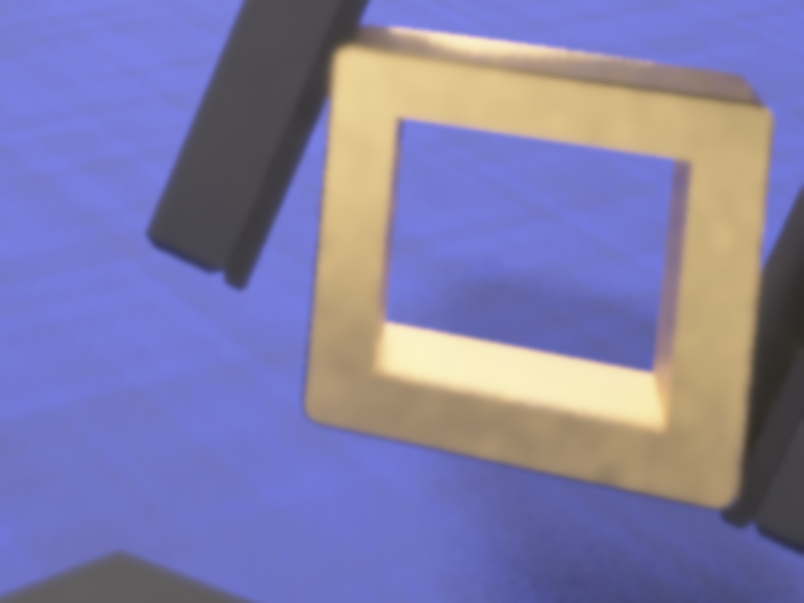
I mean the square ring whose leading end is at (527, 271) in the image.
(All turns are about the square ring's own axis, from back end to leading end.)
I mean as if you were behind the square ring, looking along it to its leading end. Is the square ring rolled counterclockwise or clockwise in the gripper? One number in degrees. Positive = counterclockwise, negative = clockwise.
-16

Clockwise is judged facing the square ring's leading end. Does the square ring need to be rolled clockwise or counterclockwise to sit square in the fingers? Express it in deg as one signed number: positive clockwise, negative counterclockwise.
+16

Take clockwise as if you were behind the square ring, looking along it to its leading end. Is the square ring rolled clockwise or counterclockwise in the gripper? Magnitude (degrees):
clockwise, 16°

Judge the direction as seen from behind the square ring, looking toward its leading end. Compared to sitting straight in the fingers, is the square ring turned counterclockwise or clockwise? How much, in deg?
clockwise, 16°
